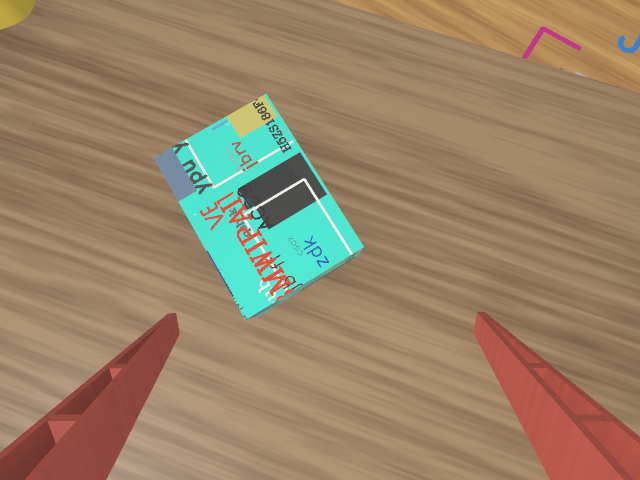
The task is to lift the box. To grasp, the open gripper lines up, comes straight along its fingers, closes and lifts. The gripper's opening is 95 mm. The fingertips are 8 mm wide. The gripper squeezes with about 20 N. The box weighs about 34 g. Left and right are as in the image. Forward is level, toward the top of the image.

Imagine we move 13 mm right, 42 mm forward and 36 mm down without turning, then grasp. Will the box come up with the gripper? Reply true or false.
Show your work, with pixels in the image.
Open fingertips: (246, 219) and (467, 218)
Their height above the table: 20 mm
Way in: a finger hits the box at (238, 243).
Answer: false

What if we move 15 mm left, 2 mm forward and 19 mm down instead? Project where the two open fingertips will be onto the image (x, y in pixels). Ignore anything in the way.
(158, 313) and (413, 312)

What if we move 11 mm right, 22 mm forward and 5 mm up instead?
(209, 254) and (512, 252)

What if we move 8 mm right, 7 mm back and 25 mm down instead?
(221, 338) and (470, 338)
